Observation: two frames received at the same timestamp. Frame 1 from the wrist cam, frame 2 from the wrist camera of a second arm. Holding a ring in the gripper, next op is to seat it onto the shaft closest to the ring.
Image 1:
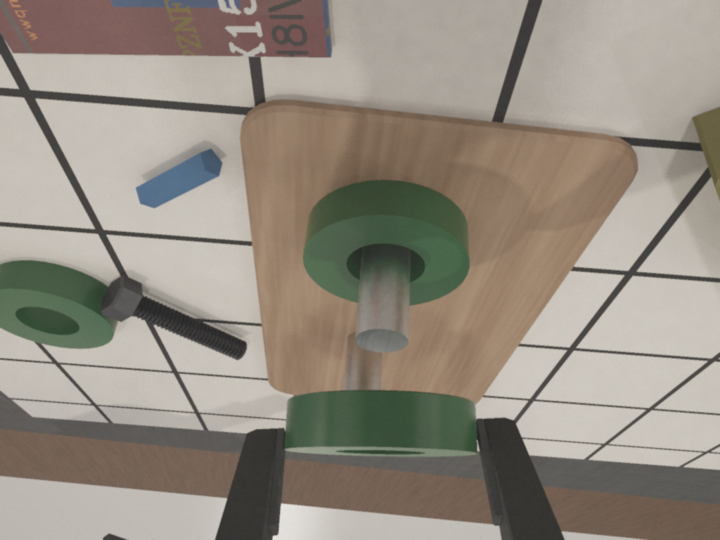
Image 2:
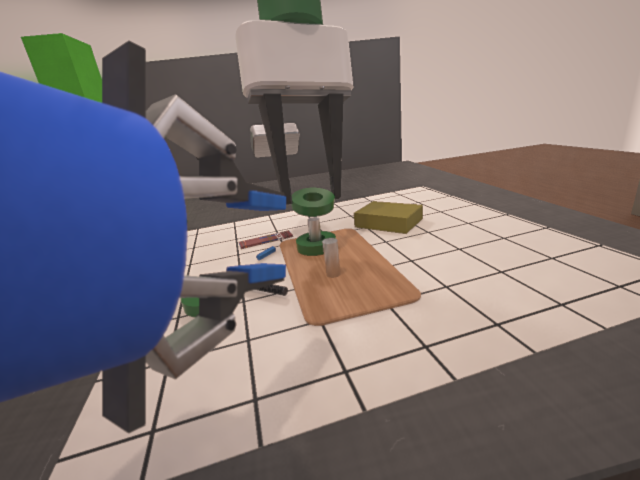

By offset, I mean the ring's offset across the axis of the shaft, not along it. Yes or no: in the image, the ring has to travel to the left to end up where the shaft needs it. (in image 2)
Yes
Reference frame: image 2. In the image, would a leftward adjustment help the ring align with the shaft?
Yes
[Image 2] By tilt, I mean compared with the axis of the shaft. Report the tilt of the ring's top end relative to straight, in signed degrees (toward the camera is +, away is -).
+12.5°
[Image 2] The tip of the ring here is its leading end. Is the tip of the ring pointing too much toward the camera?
No
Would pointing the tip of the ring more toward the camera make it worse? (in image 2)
No
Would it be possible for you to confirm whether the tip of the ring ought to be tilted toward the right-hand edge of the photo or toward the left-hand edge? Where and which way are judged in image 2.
It ought to be tilted toward the right-hand edge.
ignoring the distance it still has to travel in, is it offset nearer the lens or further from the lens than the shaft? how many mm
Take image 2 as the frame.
nearer the lens, 2.6 mm
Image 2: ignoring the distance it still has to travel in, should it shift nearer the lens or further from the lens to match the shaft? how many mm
further from the lens, 2.6 mm
